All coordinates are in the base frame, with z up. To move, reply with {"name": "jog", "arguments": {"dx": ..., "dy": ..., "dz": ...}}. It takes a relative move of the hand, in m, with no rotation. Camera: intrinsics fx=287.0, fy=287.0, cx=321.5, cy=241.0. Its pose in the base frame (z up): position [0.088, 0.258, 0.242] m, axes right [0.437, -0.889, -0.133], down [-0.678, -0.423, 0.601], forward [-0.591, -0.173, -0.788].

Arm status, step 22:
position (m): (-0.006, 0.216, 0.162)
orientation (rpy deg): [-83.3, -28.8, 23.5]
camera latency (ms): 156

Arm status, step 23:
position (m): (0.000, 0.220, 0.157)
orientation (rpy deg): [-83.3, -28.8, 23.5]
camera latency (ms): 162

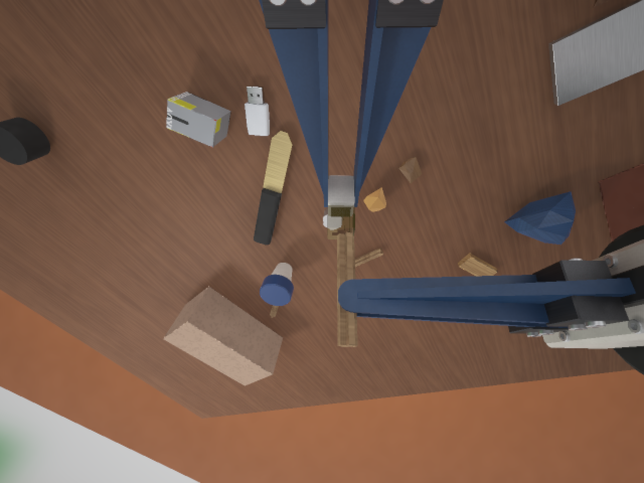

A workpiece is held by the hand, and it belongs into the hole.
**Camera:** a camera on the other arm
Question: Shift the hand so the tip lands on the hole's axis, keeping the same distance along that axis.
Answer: {"name": "jog", "arguments": {"dx": -0.002, "dy": 0.002, "dz": 0.000}}
